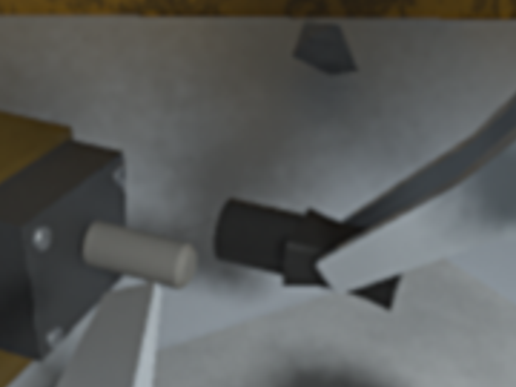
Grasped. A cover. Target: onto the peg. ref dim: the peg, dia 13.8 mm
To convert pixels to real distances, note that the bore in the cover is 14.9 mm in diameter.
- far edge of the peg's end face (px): (195,268)

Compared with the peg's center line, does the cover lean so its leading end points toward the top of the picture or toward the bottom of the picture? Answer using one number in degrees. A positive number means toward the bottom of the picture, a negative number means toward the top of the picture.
1
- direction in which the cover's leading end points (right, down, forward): [-0.95, -0.25, 0.19]
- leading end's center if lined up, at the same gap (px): (213,274)
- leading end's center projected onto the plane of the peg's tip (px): (201,223)
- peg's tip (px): (190,268)

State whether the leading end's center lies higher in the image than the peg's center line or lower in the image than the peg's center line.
higher

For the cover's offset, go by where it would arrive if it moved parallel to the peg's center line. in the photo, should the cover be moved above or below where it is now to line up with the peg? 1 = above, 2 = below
2
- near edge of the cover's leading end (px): (215,226)
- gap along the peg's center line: 7.2 mm
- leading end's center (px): (224,229)
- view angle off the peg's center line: 71°
